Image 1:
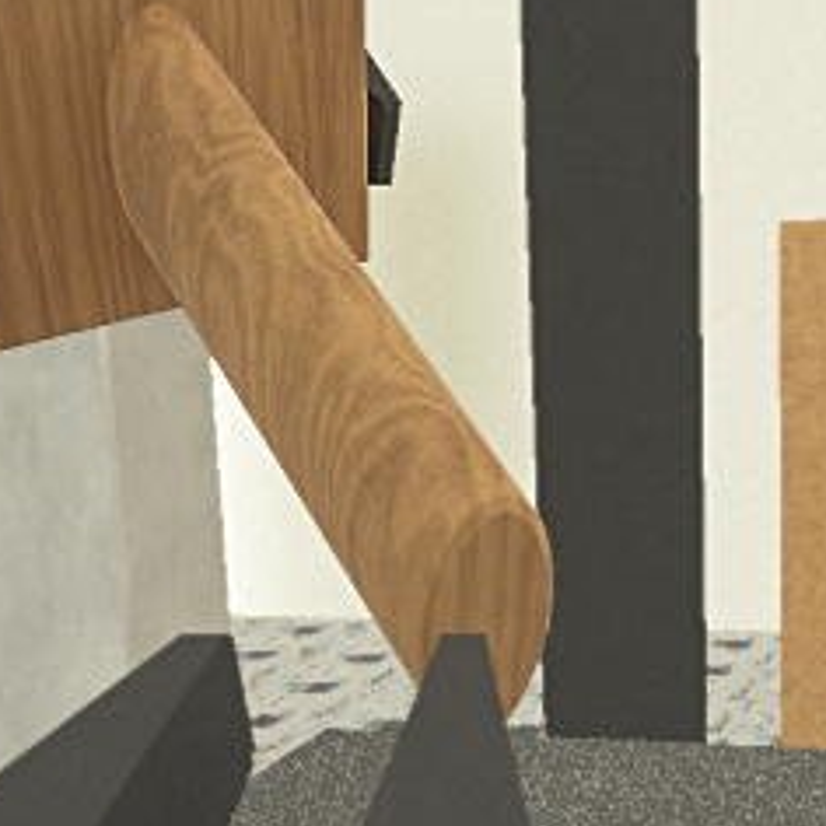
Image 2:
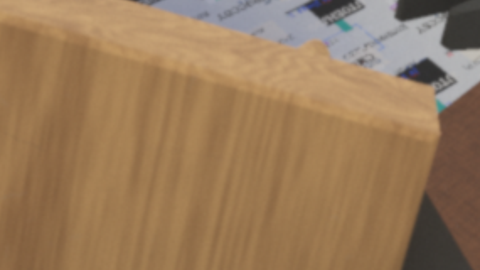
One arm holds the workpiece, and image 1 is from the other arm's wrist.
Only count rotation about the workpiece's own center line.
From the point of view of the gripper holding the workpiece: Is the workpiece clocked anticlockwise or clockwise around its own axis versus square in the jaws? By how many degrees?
clockwise, 16°
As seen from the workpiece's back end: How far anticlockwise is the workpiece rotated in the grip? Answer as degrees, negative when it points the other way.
-16
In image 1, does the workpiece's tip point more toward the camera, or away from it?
toward
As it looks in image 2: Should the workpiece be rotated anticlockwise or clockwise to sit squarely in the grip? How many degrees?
anticlockwise, 16°
